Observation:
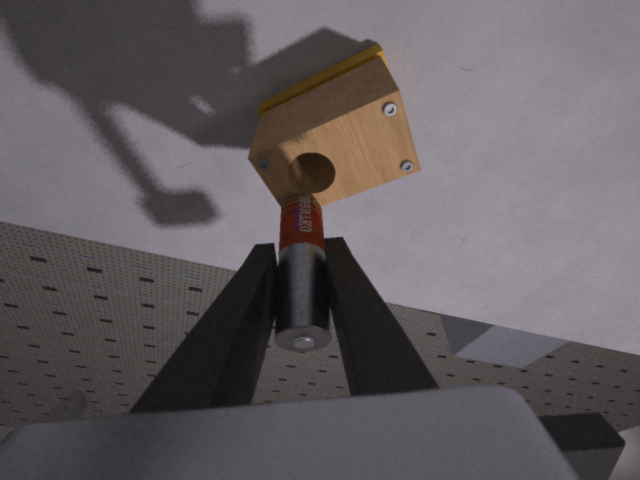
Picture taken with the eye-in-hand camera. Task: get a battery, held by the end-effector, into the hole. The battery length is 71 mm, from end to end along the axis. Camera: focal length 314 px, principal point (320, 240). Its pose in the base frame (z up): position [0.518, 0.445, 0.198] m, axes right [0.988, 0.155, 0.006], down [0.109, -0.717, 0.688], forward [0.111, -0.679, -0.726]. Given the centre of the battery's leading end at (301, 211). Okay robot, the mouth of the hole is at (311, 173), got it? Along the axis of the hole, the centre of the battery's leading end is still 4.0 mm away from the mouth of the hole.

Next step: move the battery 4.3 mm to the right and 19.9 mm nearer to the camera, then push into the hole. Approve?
Not yet. Swing the battery's tail end 3° to the left and 4° nearer to the camera, pivoting on its tip. Then make that move, and guide it straight in.
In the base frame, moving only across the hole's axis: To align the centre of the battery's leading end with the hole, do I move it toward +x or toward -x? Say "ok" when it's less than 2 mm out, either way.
+x
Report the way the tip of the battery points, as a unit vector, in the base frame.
[-0.05, 0.06, -1.00]
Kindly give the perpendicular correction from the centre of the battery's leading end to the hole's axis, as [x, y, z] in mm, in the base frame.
[2.5, 20.2, 0.0]
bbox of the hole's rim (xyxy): [288, 152, 335, 193]
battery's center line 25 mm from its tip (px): (302, 247)
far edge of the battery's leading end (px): (300, 225)
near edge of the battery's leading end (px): (302, 195)
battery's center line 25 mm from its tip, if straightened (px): (299, 245)
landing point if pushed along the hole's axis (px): (301, 206)
